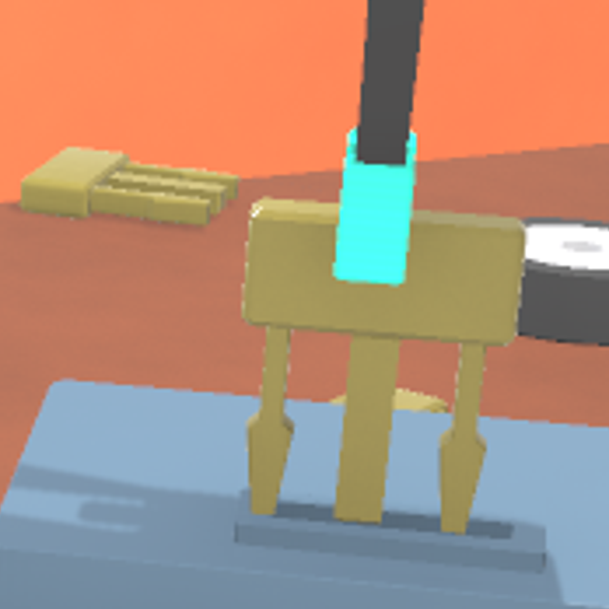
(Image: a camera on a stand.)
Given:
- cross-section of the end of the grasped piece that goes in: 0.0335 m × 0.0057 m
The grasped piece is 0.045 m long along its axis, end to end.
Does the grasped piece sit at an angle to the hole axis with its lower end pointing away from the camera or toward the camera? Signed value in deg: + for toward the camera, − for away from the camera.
0
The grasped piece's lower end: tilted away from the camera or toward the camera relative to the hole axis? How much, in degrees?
0°
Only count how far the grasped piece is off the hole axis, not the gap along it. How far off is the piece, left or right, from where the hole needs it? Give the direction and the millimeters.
5 mm left
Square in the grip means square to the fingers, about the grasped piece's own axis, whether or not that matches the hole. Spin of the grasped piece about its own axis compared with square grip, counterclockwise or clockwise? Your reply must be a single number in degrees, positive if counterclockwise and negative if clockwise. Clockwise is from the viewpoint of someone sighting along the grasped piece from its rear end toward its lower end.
0
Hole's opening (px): [390, 520]
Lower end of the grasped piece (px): [357, 516]
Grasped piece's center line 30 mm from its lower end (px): [378, 315]
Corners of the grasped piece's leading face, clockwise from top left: [252, 500], [465, 520], [465, 533], [250, 513]
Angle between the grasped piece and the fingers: 0°
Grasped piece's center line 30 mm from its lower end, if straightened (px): [378, 315]
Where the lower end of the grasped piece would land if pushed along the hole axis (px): [357, 517]
